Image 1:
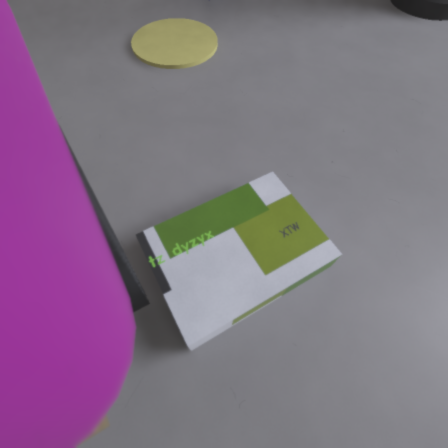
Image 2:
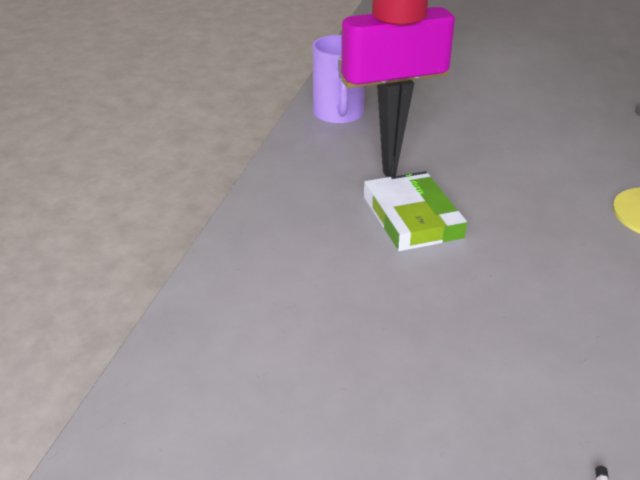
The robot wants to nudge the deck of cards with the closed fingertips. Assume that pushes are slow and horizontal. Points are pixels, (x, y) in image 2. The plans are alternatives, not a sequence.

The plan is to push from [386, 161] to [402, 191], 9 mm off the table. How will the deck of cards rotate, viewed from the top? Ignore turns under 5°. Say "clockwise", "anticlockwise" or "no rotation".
no rotation

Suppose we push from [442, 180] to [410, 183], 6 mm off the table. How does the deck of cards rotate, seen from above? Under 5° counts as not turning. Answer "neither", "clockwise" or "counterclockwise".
counterclockwise

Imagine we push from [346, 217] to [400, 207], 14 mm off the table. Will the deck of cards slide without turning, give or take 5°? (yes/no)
yes

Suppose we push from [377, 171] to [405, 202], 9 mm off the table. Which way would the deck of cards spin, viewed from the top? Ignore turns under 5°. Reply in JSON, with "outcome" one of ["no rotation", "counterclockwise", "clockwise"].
{"outcome": "no rotation"}

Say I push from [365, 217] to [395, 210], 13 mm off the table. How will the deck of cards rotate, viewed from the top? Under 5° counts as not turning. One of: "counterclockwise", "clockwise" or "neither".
neither

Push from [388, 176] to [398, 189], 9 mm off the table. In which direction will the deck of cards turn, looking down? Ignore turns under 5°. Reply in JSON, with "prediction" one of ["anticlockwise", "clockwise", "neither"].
{"prediction": "neither"}

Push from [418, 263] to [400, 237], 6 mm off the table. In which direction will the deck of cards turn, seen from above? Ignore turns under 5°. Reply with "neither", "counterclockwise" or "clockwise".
clockwise

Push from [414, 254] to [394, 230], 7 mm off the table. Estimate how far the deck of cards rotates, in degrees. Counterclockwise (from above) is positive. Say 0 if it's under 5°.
-17

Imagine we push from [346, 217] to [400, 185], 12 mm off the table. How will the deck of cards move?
It slides, and turns clockwise by about 35° (seen from above).

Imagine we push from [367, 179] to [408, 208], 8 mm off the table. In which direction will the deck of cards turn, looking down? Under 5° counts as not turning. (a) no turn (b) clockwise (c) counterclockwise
a
